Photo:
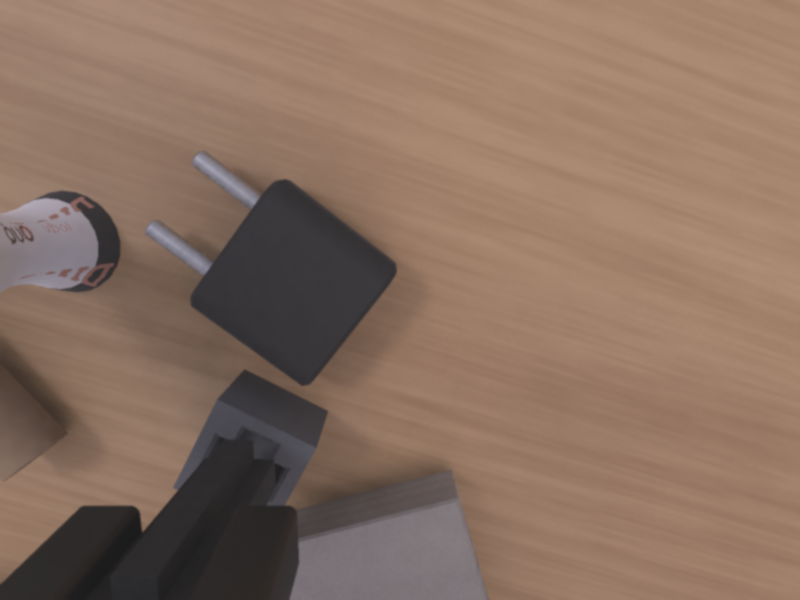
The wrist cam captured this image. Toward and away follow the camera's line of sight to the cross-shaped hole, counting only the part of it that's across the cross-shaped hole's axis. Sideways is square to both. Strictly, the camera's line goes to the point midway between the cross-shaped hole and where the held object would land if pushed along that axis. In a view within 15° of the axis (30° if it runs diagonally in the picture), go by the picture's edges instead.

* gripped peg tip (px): (240, 472)
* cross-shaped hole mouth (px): (244, 468)
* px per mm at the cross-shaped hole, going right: 4.5
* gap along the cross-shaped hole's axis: 4 mm
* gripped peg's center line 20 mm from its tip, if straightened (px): (204, 535)
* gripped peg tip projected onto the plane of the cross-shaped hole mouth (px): (246, 461)
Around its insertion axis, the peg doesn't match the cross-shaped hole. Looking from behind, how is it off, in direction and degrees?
Counter-clockwise by 28.4°
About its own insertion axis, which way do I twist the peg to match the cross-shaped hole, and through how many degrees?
Clockwise, through 28.4 degrees.
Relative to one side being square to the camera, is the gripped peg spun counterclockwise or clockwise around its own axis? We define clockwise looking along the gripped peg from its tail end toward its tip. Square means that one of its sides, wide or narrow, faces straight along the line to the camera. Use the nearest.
counterclockwise
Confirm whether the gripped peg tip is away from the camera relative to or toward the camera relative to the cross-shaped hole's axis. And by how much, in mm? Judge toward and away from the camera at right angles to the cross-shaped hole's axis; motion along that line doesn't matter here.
toward, 2 mm
